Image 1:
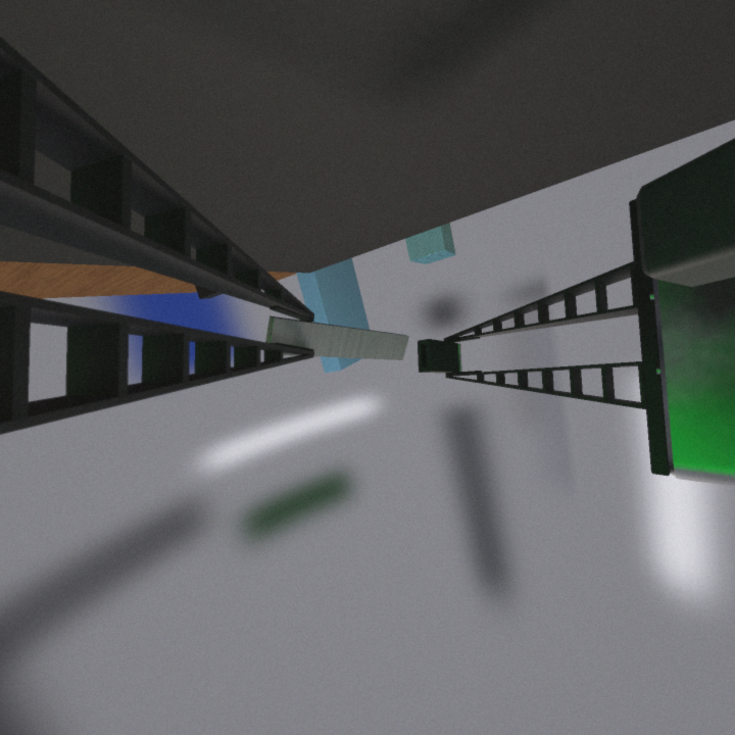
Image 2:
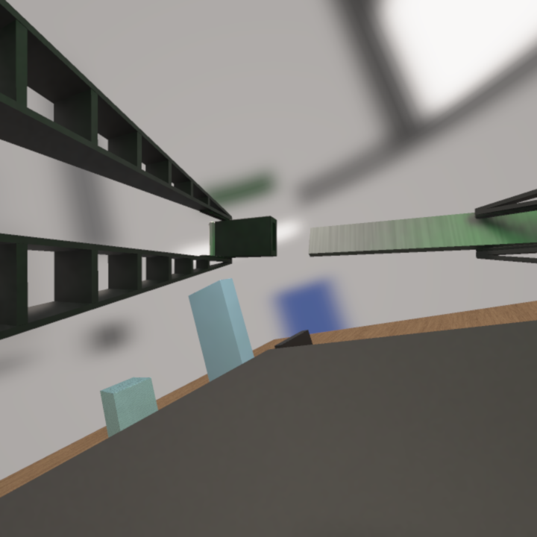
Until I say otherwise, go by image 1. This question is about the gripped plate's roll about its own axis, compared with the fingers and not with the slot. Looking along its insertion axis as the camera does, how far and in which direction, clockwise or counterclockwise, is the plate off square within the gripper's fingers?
It's 20.4° clockwise off square in the fingers.

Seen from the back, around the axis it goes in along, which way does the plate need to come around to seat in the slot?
Counterclockwise

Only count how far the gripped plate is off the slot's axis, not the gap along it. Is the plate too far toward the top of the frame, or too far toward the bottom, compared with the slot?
Too far toward the top

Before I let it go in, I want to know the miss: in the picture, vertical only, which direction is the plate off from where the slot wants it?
Up
